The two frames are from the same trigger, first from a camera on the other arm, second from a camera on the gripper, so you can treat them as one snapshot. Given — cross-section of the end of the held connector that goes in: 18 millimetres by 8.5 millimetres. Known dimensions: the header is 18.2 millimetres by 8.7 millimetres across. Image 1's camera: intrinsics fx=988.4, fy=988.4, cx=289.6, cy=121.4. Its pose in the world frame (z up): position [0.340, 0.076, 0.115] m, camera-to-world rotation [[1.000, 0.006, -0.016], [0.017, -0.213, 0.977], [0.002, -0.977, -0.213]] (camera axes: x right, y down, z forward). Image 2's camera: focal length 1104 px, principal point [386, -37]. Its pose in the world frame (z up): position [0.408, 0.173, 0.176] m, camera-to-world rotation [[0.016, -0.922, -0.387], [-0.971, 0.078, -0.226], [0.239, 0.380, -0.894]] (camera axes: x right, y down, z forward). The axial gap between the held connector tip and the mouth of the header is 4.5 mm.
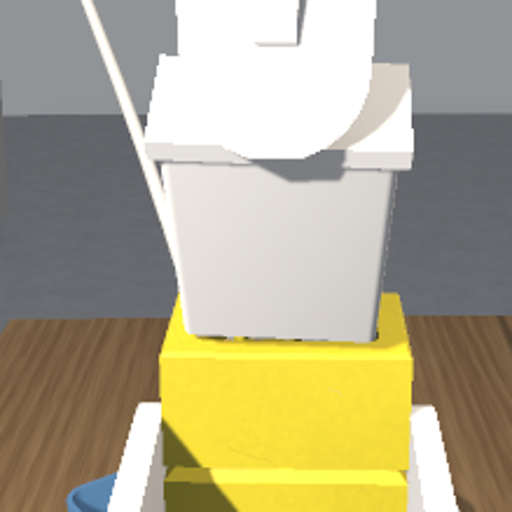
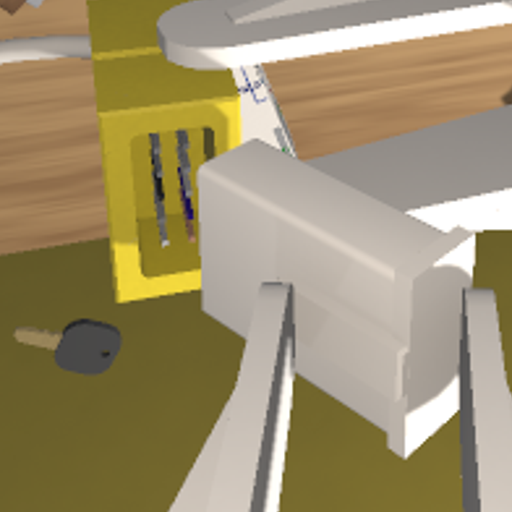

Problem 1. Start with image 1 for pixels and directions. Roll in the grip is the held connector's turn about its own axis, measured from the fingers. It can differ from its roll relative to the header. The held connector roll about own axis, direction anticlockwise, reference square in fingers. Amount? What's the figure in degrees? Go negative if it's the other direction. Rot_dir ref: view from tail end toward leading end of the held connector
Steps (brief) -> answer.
Across its leading end, its midline runs from [189, 296] to [375, 304]
Square in the fingers, that would run from [188, 298] to [375, 303]
So it's rolled about 1° clockwise
Answer: -1
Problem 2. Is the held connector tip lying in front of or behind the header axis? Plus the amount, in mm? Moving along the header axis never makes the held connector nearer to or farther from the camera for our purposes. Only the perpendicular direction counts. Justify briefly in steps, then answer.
Image 1: leading end at [281, 300], header at [287, 320]
Image 2: leading end at [229, 224], header at [176, 203]
Let g be the gap along the axis, d the offset away from image 1's camera, and s the offset to the right in image 1
s ≈ -0.5 mm
In image 1 it looks 1.9 mm out along the axis: 0.9 g + 0.44 d = 1.9
In image 2 it looks 4.9 mm across the axis (right is positive): -1.0 d + 0.08 s = 4.9
Solving: g = 4.5 mm, d = -4.9 mm
Answer: In front, 4.9 mm
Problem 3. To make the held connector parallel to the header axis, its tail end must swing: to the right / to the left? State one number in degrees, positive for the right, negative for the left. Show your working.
Leading end at [281, 300]
20 mm back along its center line: [281, 170]
If it were straight, that would be at [282, 99]
The difference has a component of 0.2 px to the left
At about 11.58 px/mm, that's 0.2 / 11.58 = 0.0 mm
Its tail end leans asin(0.0 / 20) = 0° that way
Answer: 0
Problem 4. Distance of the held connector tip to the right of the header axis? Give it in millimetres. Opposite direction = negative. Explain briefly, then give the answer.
Leading end at [281, 300], header at [287, 320]
Gap along the axis ≈ 4.5 mm
Pushed straight in, it lands at [281, 343]
Its miss has a component of 5.4 px to the left
Scale that way ≈ 10.0 px/mm
Offset = 5.4 / 10.0 = 0.5 mm
Answer: -0.5
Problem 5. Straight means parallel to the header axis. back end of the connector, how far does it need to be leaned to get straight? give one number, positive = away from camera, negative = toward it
+33°
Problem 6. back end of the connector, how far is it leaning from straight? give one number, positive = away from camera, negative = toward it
-33°
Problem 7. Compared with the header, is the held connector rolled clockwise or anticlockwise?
Clockwise
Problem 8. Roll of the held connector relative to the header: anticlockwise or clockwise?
Clockwise
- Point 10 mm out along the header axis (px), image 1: [287, 228]
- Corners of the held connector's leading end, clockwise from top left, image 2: [195, 165], [257, 134], [259, 276], [200, 313]
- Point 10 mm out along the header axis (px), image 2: [187, 260]
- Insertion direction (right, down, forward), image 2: [-0.28, -0.38, 0.88]
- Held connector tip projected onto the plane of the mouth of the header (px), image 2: [222, 200]
